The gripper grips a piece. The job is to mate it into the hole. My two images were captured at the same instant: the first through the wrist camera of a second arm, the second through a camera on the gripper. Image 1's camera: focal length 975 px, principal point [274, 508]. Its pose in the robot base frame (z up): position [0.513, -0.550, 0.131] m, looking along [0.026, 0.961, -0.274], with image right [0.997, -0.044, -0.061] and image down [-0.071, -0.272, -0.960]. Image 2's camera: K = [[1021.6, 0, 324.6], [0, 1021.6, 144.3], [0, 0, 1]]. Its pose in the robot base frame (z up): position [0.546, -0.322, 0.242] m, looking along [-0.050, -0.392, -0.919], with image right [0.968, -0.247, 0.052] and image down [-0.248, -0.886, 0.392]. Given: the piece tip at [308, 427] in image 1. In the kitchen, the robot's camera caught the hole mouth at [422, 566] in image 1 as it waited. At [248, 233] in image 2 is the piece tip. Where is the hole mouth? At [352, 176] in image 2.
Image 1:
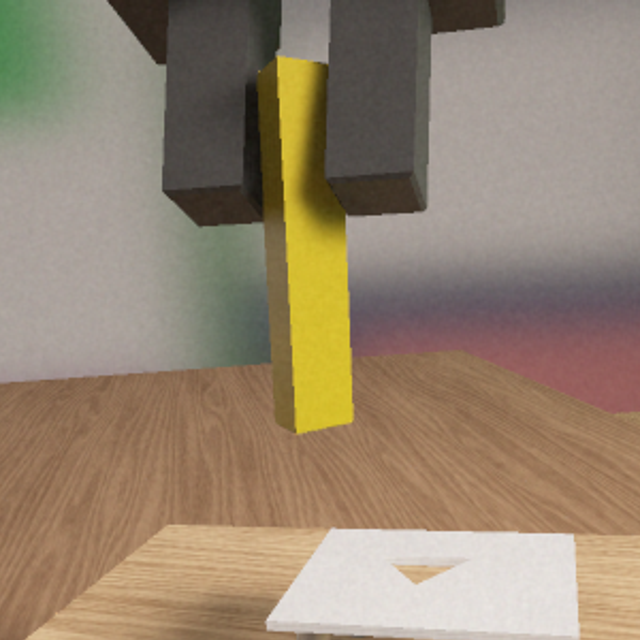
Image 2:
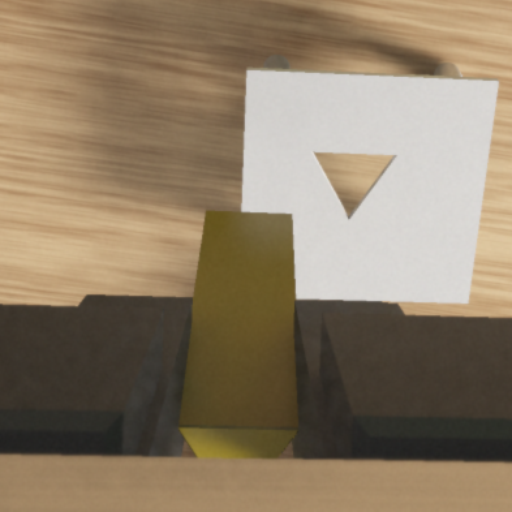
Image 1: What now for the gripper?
Tilt the piece's back end 2.4° closer to the camera, pivoting on its tip. Move the piece 17.9 mm right and 3.6 mm closer to the camera. Then push it straight in.

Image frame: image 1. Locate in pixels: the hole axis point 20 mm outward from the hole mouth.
[420, 447]

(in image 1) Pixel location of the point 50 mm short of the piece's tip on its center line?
[292, 99]

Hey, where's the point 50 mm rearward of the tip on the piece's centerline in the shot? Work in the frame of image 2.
[238, 429]

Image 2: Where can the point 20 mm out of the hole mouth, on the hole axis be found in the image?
[362, 228]

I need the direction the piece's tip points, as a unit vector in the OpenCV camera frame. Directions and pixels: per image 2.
[-0.05, -0.35, 0.93]

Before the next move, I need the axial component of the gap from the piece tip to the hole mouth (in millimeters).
23.3 mm

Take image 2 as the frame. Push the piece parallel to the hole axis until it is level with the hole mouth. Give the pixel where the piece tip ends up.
[250, 171]

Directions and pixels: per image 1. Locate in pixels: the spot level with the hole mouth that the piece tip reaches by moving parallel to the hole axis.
[315, 562]
